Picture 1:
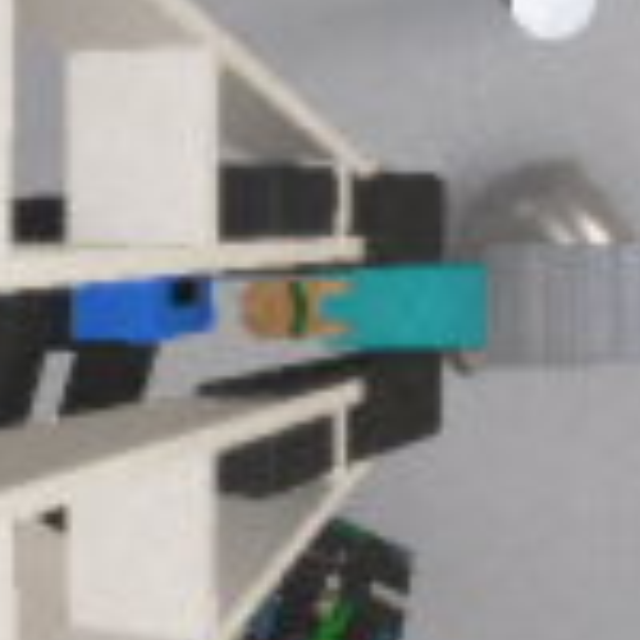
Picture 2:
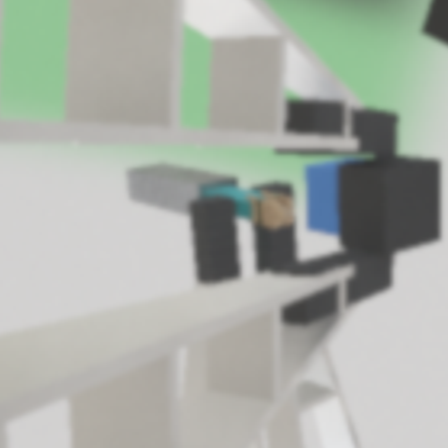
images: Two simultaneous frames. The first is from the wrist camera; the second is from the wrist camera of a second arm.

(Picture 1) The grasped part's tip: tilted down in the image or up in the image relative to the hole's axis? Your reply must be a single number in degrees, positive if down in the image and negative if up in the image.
+3

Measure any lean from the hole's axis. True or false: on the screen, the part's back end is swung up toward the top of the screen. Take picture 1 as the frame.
True

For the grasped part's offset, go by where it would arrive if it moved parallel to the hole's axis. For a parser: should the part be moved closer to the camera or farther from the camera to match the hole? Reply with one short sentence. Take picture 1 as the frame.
It should be moved farther from the camera.

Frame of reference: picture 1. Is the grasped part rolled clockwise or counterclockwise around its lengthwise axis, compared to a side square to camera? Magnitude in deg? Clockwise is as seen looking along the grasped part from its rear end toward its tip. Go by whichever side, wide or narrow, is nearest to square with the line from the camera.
Hard to tell from this view: somewhere between 40° clockwise and 14° counterclockwise. I'd look again from closer, or from another side.

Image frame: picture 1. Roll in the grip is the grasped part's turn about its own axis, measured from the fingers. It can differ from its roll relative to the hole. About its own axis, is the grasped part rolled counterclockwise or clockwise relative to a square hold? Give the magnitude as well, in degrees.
Unclear from this view: somewhere between 25° clockwise and 4° counterclockwise. I'd look again from closer, or from another side.

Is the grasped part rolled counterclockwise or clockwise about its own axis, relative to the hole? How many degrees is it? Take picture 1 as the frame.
Can't tell exactly from this view: probably between 11° clockwise and 18° counterclockwise. A closer look or another angle would help.
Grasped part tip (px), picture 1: (244, 309)
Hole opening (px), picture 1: (184, 273)
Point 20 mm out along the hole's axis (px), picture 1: (349, 278)
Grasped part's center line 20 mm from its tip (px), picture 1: (420, 305)
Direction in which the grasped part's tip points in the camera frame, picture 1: [-0.94, 0.00, 0.35]
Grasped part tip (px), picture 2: (289, 214)
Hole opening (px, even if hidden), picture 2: (329, 193)
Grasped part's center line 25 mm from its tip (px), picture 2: (226, 199)
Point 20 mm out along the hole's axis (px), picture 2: (270, 183)
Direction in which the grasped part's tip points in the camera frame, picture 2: [0.71, 0.16, -0.68]
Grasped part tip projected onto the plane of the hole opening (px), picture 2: (319, 220)
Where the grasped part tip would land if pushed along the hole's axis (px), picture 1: (162, 306)

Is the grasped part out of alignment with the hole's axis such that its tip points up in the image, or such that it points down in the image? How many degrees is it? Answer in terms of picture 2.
Down, 1°

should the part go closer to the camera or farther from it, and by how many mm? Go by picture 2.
farther from the camera, 2 mm
